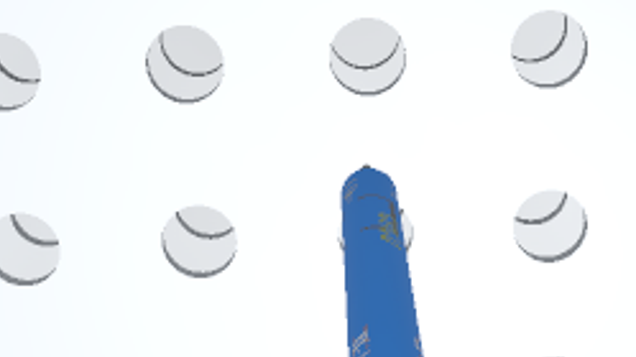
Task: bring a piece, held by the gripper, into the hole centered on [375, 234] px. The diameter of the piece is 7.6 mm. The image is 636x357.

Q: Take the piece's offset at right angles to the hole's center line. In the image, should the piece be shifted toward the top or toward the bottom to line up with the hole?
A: Toward the bottom

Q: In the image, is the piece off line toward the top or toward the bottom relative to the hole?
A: Toward the top

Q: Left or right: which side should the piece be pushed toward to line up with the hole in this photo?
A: right

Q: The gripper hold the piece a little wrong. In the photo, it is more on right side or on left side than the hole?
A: Left side

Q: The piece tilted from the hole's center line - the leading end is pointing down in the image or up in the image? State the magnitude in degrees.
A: 1.1 deg up

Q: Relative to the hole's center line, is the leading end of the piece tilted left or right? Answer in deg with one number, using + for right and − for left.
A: -0.2

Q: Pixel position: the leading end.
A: (365, 166)

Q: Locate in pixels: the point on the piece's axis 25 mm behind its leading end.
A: (370, 210)

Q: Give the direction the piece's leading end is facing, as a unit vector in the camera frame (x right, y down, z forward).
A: [-0.05, -0.38, 0.92]

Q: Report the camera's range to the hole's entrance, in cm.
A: 26.9 cm

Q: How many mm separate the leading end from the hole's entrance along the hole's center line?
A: Unclear when looking along the axis: probably 0 to 15 mm. A side view would help.

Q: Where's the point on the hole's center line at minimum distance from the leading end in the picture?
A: (376, 240)

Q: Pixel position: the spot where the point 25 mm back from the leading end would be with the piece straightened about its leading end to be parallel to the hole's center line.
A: (369, 207)

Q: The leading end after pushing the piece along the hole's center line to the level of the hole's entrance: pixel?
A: (365, 160)
